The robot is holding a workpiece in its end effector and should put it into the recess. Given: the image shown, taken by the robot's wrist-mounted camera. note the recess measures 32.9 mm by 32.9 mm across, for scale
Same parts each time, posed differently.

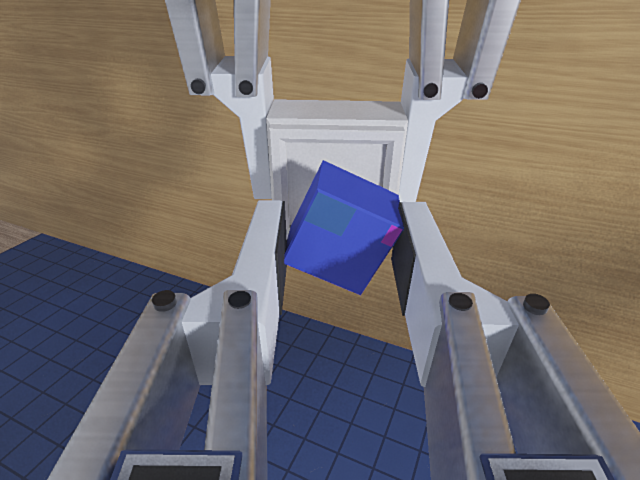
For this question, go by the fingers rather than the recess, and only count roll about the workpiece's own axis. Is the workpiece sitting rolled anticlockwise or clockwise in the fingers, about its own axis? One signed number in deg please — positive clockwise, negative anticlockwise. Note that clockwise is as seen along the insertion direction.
+24.0

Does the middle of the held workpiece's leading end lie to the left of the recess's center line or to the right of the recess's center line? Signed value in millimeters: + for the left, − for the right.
-3

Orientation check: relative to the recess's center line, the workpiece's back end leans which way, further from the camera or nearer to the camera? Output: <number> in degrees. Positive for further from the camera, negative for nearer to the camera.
-3.6

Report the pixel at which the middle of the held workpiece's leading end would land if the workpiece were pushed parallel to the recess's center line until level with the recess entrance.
x=342, y=192

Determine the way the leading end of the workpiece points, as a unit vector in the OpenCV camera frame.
[0.08, -0.52, 0.85]

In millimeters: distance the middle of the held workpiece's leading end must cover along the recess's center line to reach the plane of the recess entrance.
13 mm

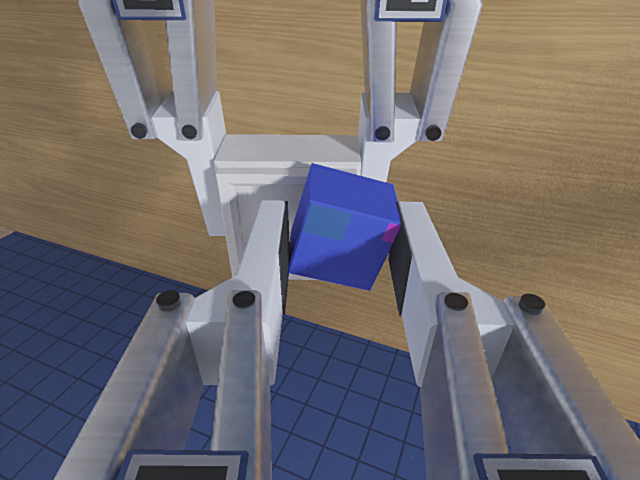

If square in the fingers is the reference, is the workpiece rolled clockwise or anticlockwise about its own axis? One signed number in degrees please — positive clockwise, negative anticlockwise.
+15.7

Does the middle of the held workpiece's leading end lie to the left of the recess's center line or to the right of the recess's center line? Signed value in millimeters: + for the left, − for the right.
-16

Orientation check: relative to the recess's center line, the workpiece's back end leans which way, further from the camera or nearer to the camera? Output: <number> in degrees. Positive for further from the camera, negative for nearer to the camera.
0.0

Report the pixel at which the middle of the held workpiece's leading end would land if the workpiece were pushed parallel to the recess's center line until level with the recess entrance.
x=339, y=207

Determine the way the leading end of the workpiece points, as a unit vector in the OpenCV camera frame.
[0.01, -0.61, 0.79]

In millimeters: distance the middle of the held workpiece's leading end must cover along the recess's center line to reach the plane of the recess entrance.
0 mm

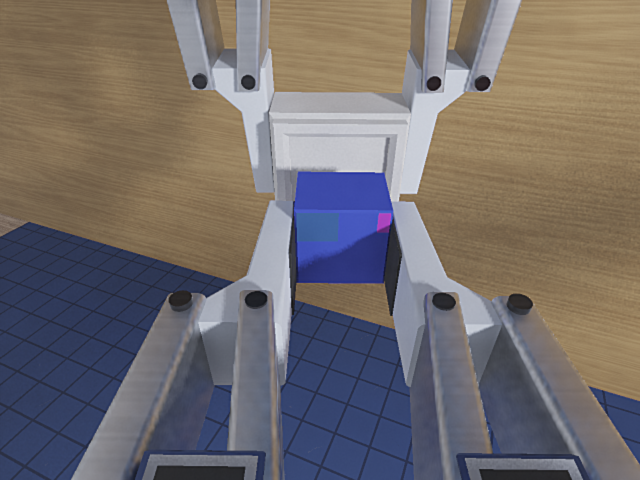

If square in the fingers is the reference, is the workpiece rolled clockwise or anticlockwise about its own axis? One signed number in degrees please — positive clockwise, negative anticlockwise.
0.0

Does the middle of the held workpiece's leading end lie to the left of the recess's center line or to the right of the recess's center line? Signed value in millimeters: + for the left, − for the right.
0

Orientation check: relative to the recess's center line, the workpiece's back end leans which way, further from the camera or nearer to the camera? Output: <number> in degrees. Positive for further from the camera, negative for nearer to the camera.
0.0

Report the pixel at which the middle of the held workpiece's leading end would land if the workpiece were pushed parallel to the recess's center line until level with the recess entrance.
x=338, y=184

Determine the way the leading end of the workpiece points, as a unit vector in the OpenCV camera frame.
[0.01, -0.61, 0.79]

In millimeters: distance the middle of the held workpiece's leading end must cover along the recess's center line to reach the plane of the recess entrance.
15 mm

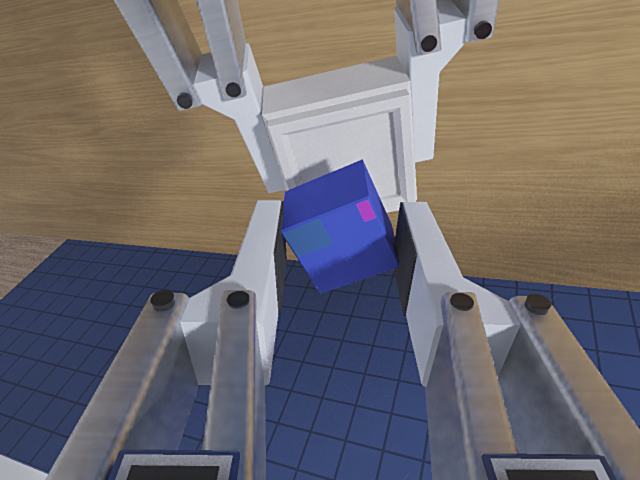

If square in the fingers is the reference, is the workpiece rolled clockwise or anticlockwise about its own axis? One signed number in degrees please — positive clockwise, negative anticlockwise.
-25.6

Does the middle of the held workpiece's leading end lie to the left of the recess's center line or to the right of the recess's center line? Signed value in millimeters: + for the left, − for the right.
+5

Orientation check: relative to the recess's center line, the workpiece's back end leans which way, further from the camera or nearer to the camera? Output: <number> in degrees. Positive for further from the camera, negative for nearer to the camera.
-6.8

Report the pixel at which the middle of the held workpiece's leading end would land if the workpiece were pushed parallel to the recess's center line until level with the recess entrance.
x=336, y=184

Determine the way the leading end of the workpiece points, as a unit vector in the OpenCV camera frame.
[0.01, -0.61, 0.79]

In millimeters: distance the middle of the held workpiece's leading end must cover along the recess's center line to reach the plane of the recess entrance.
12 mm
